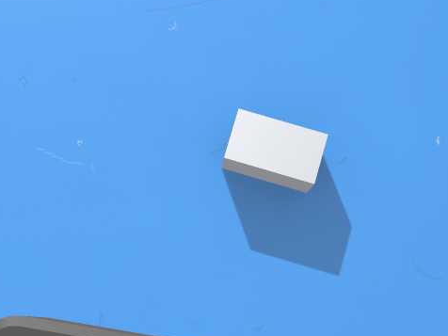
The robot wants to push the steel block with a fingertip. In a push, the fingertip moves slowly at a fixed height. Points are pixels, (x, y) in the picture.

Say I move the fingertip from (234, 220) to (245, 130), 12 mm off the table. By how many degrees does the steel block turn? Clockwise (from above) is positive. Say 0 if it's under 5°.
39
